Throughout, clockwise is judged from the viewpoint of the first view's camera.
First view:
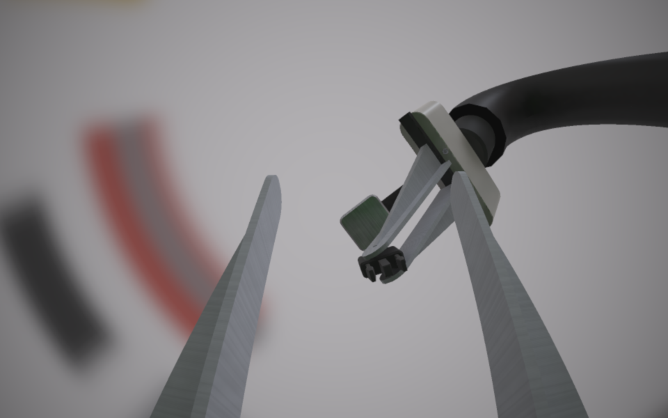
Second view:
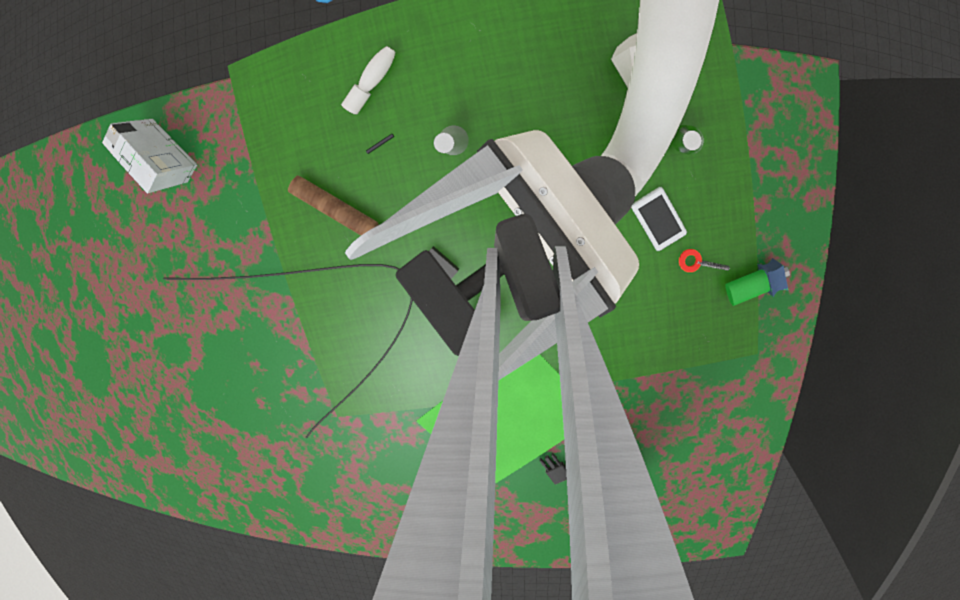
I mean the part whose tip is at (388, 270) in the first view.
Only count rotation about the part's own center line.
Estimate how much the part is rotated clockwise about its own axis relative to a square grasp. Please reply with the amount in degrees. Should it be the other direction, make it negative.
+19
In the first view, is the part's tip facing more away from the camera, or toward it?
Toward
